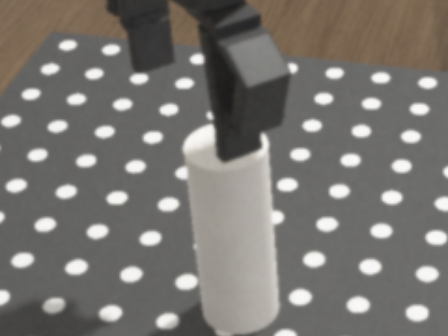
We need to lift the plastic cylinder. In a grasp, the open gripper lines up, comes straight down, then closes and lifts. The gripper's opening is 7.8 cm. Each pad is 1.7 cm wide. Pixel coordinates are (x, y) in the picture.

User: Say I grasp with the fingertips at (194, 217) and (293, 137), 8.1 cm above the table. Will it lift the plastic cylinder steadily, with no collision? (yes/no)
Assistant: yes
